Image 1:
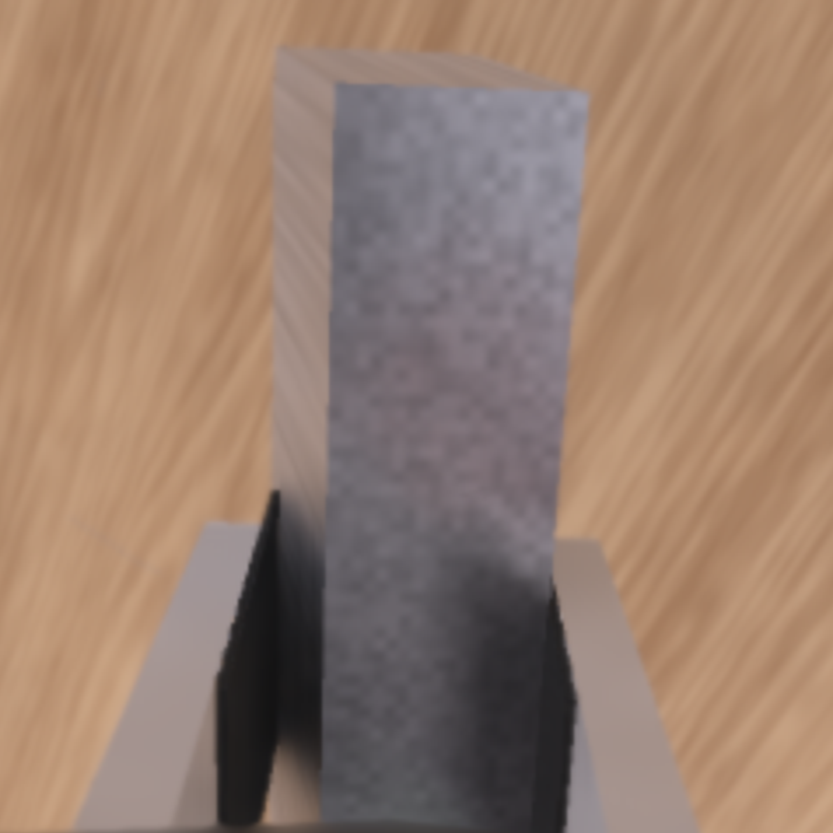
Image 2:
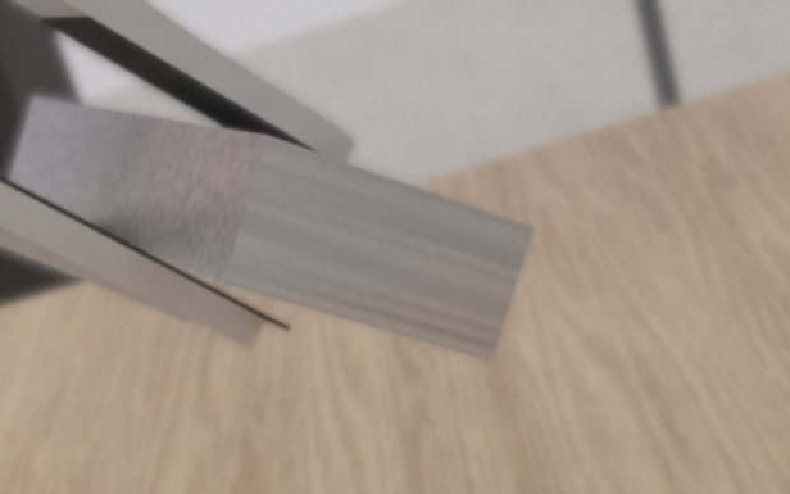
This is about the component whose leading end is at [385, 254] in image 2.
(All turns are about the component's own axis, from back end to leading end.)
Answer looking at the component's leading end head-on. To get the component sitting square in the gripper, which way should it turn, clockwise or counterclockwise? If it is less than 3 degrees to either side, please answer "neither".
Clockwise
